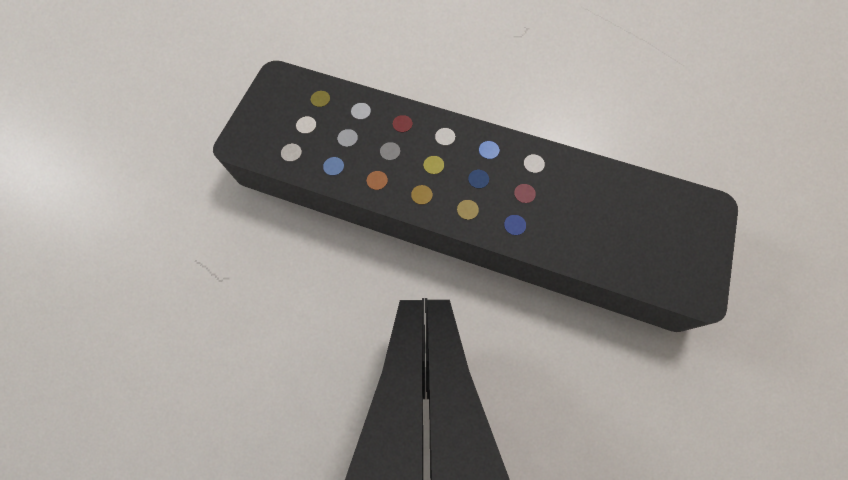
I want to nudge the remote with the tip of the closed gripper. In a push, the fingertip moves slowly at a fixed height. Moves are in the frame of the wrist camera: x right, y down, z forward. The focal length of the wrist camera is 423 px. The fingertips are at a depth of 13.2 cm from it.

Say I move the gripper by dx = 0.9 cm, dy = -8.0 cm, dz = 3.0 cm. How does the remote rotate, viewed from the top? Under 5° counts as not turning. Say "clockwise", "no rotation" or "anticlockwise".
clockwise
